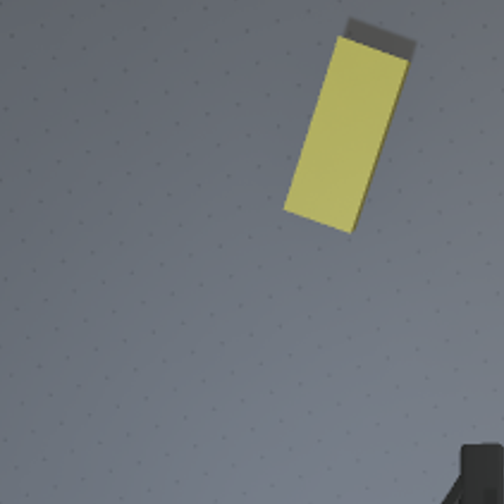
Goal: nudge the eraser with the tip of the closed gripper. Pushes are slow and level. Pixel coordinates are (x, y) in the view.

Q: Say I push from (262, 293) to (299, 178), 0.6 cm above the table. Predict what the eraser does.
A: It slides, and turns clockwise by about 10° (seen from above).

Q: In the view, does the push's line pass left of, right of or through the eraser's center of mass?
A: Left of it

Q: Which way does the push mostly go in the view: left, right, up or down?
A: up
